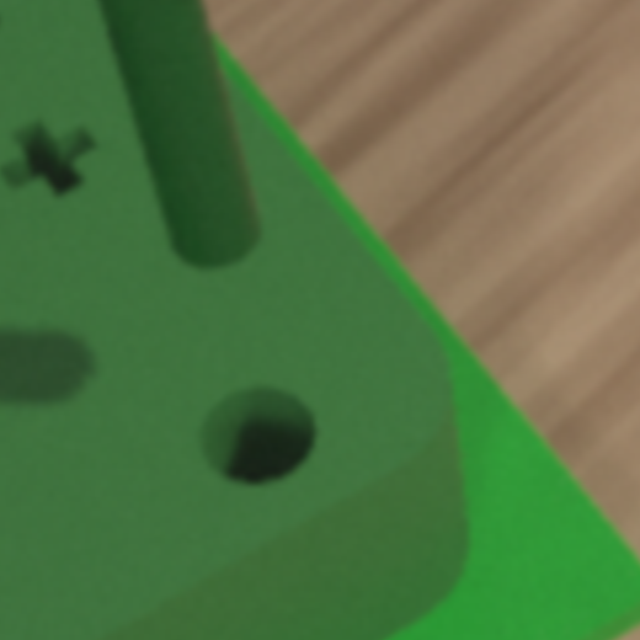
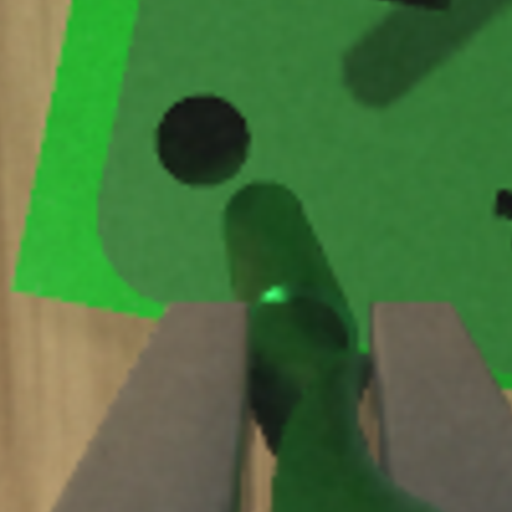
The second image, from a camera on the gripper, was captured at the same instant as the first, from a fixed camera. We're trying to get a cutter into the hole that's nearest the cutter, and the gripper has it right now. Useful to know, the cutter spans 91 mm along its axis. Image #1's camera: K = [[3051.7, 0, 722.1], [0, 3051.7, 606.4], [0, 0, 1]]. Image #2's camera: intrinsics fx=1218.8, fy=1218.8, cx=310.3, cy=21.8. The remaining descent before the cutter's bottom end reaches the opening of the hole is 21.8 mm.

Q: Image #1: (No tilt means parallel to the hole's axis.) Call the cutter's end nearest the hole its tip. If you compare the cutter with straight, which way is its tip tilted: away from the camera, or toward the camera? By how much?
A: Toward the camera, 3 degrees

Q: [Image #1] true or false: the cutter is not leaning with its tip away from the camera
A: true

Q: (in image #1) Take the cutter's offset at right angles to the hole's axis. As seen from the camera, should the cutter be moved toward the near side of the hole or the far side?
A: near

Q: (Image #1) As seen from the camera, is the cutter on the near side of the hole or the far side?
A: far

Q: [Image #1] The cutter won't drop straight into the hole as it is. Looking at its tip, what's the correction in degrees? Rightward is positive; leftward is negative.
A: -2°

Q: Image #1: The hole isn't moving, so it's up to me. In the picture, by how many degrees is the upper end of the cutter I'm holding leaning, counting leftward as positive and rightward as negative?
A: 2°
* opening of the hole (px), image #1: [257, 435]
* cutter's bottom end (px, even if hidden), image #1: [217, 238]
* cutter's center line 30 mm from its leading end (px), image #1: [158, 24]
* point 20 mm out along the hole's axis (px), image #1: [232, 321]
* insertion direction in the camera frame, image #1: [-0.01, 0.50, 0.87]
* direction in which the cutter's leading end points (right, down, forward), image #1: [0.03, 0.53, 0.85]
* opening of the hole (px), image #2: [202, 141]
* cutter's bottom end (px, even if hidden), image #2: [262, 220]
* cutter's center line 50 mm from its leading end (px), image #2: [314, 388]
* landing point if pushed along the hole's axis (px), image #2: [260, 180]
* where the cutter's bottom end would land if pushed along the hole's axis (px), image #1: [245, 365]
